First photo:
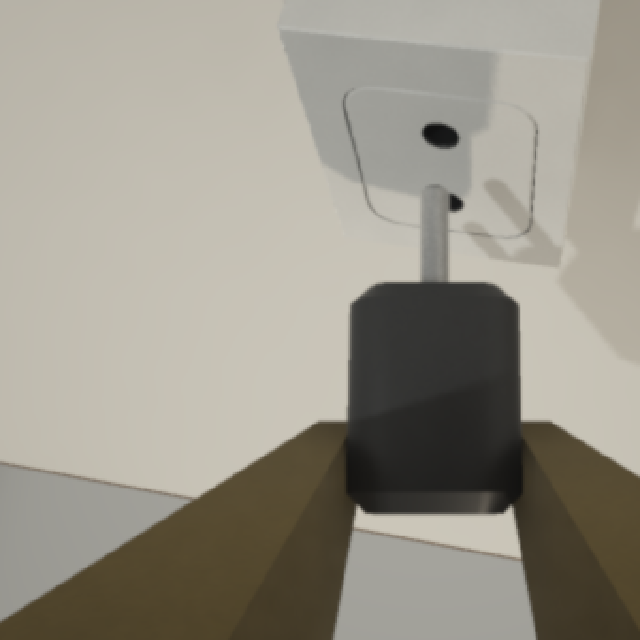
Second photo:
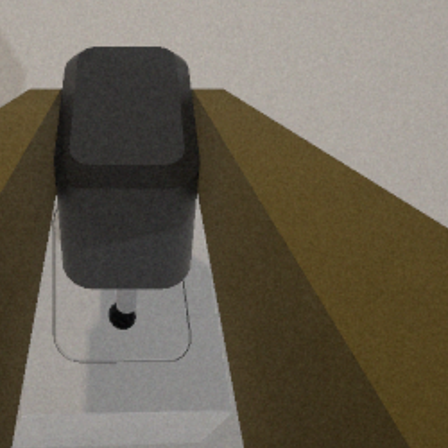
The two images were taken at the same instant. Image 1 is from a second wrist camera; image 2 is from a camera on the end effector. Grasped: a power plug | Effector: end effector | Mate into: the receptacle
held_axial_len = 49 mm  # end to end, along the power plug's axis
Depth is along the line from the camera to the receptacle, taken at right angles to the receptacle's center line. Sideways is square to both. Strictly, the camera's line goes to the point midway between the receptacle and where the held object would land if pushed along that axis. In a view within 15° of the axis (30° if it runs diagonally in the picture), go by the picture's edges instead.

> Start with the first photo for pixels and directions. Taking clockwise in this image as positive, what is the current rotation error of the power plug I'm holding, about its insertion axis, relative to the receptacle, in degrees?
+5°

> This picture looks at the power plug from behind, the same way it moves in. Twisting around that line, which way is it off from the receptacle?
Clockwise.

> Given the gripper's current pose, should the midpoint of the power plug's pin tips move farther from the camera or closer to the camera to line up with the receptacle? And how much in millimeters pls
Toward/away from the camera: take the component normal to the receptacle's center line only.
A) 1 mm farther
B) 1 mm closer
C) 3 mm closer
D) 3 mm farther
D

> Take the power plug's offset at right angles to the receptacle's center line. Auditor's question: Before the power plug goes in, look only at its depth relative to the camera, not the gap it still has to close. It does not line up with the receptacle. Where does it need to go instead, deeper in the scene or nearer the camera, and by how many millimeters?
Deeper in the scene, 3 mm

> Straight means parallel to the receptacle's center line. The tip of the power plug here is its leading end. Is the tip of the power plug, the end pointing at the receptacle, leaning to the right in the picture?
No

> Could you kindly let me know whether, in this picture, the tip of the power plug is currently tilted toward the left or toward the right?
The tip is tilted toward the left.

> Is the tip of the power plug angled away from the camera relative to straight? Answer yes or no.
no

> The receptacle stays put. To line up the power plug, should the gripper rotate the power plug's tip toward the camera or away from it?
Rotate the tip 10° away from the camera.
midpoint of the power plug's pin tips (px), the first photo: (434, 212)
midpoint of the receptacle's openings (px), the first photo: (443, 171)
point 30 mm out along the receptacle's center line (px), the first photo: (407, 326)
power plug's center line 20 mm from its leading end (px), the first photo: (434, 330)
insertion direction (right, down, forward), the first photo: [0.20, -0.91, 0.37]
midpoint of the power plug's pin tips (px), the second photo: (126, 267)
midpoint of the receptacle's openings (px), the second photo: (119, 274)
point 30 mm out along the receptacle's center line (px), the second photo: (147, 212)
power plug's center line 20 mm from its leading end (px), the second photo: (126, 206)
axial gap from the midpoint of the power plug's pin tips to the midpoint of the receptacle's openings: 10 mm
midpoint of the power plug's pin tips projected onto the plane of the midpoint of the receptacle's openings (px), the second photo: (117, 286)
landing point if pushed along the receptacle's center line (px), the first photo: (446, 162)

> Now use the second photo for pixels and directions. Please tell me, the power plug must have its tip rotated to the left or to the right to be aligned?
To the left.

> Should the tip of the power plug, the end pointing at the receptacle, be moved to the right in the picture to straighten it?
No
